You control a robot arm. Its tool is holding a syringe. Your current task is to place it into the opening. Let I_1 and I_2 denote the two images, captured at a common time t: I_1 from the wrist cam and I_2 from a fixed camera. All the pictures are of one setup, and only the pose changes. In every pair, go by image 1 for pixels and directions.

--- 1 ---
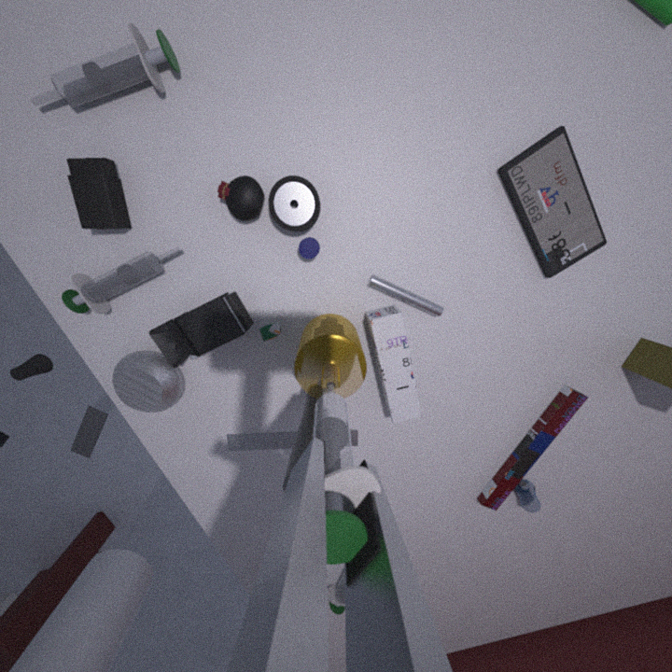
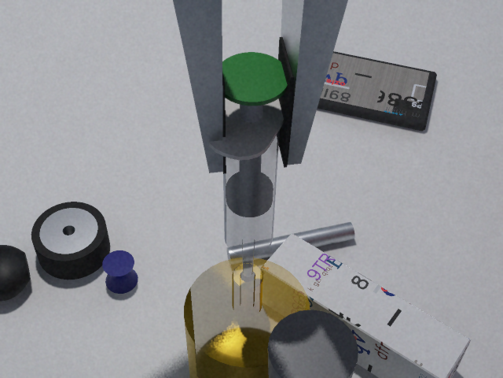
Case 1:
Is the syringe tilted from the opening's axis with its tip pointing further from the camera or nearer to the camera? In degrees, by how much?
0°

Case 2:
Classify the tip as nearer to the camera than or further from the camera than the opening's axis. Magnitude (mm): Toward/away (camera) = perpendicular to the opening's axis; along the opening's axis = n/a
0.0 mm

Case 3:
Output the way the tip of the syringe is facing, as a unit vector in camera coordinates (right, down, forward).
[-0.02, -0.31, 0.95]

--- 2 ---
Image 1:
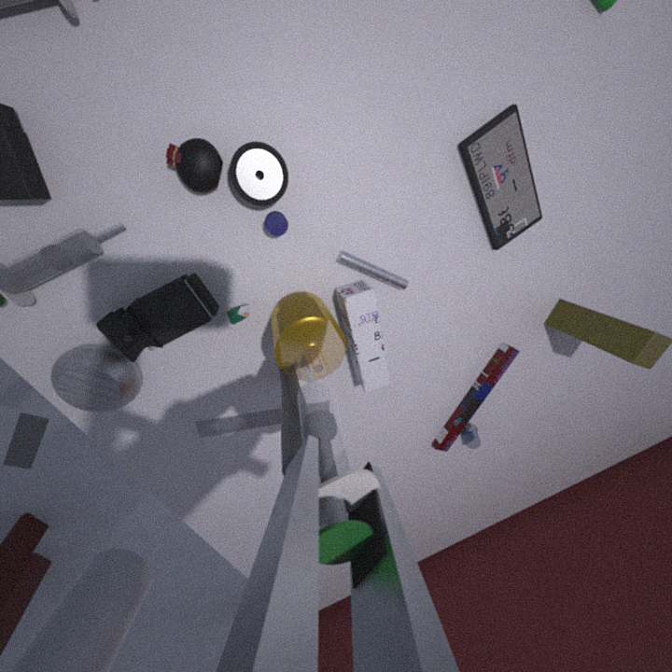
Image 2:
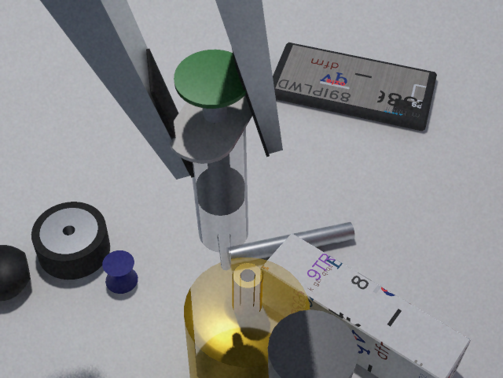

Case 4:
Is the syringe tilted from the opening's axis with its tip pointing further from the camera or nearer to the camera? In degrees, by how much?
nearer, 1°

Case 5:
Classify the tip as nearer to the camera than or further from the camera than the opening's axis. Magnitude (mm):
nearer, 6.0 mm

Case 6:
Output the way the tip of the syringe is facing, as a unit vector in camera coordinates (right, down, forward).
[-0.18, -0.45, 0.87]

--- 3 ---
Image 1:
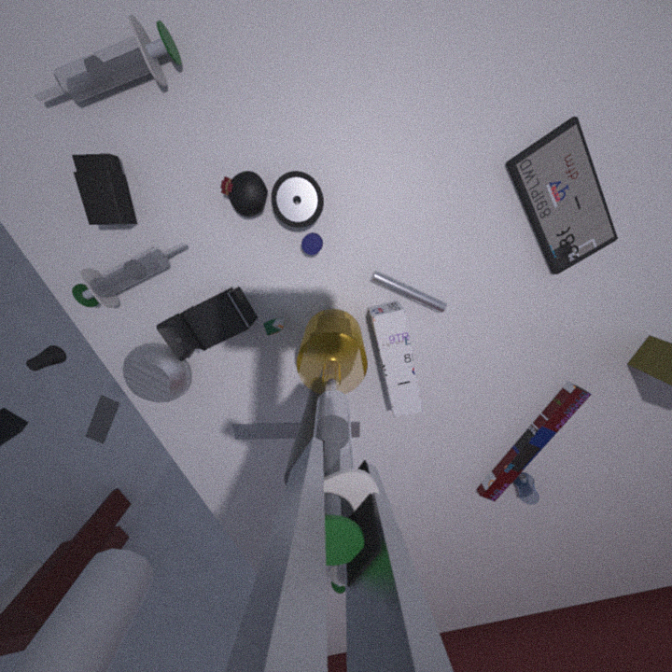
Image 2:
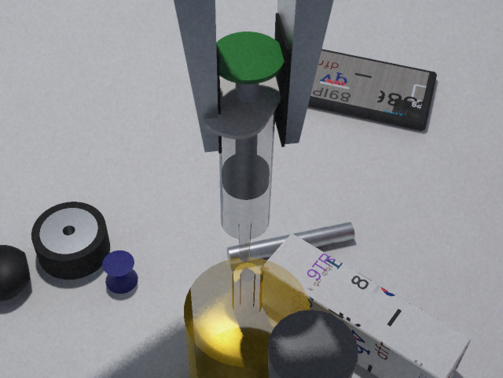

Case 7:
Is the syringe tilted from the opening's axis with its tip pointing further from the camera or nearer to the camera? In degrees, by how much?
0°

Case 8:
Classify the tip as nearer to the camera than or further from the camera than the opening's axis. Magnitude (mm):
nearer, 4.0 mm

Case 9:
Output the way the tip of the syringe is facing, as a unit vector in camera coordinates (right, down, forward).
[0.01, -0.35, 0.94]
